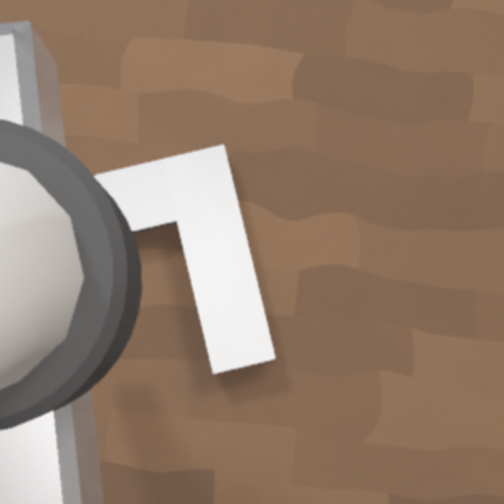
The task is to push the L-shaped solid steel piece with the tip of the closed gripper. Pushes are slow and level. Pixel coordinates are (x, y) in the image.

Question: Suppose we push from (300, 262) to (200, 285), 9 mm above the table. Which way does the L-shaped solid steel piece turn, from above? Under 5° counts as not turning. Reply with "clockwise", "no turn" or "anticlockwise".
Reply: clockwise

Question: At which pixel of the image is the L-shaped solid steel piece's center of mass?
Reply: (195, 243)

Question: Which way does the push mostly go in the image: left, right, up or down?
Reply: left
